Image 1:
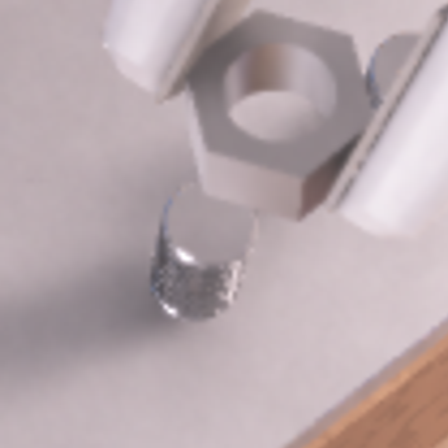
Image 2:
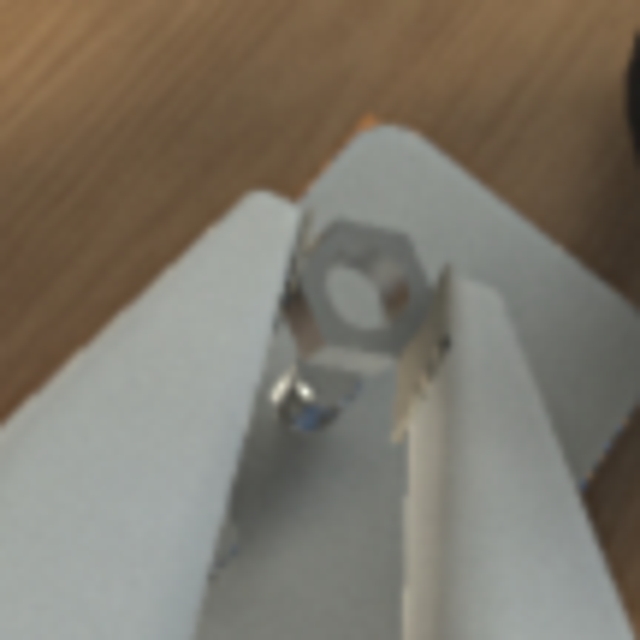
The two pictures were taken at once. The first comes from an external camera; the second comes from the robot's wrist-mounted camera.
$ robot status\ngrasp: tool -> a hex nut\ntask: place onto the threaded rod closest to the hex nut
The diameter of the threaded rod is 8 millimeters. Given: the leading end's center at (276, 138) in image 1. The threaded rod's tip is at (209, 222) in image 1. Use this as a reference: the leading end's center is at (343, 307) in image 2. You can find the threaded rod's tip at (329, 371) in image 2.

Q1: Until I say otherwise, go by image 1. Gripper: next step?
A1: Tilt the hex nut's tail end 6° to the right and 2° nearer to the camera, pivoting on its leading end. Shift the hex nut 3.2 mm to the left and 0.5 mm further from the camera. Then push it straight on.
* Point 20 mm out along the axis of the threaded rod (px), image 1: (239, 113)
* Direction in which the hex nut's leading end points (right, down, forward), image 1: [0.03, 0.57, 0.82]
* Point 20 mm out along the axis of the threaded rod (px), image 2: (377, 311)
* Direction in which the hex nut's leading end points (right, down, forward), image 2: [-0.42, 0.31, 0.85]
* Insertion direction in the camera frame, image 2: [-0.31, 0.36, 0.88]
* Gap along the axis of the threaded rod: 18.8 mm
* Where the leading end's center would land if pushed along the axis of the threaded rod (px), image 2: (301, 364)
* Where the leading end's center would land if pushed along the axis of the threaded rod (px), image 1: (245, 239)
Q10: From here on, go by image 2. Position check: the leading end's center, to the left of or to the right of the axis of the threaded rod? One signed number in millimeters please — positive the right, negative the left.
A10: -3.2
